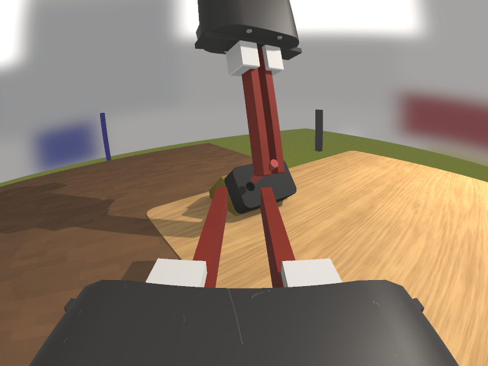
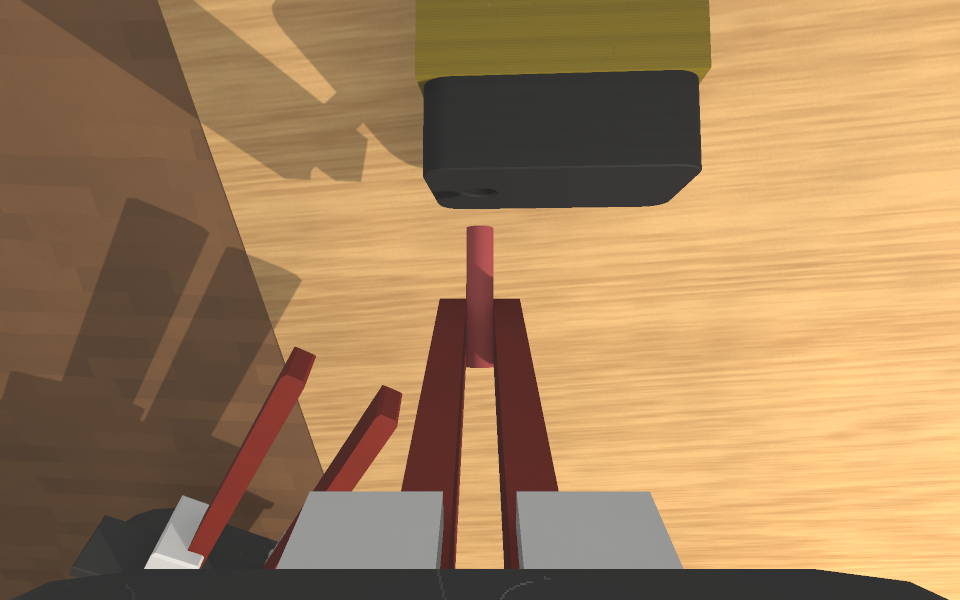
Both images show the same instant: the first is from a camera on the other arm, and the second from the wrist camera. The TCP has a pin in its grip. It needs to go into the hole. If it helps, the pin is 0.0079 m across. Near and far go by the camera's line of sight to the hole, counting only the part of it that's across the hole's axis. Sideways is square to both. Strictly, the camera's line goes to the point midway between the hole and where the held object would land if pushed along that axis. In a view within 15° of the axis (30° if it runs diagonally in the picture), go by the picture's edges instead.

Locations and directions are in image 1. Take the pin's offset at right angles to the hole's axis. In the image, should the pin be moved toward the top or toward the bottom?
Bottom

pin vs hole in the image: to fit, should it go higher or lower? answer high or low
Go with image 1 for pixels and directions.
low

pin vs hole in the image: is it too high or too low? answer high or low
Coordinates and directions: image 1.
high
